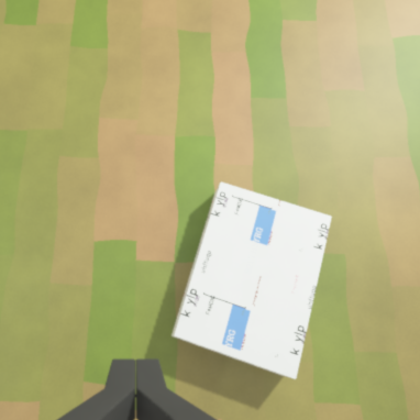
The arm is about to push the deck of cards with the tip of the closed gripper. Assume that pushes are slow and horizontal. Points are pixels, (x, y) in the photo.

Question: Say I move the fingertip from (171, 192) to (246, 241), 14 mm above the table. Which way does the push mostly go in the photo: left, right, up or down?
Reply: right

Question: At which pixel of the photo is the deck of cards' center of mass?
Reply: (251, 276)

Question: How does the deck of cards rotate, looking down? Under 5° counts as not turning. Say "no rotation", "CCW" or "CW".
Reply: CW
